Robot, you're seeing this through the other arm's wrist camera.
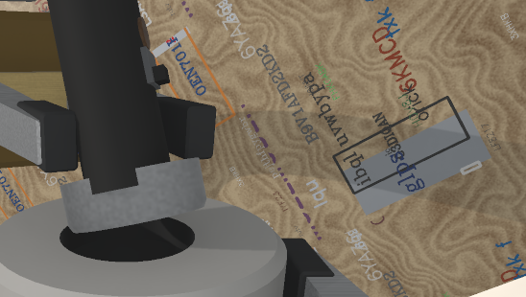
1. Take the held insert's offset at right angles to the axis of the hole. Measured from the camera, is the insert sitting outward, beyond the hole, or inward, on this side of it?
Inward
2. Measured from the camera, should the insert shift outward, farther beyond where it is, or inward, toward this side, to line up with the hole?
Outward
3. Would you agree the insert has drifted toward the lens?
Yes
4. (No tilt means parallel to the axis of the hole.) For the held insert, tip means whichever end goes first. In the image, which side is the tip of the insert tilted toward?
Right
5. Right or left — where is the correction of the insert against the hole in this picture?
Left
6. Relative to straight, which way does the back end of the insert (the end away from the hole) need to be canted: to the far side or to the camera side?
Camera side
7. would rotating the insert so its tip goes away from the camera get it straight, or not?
yes
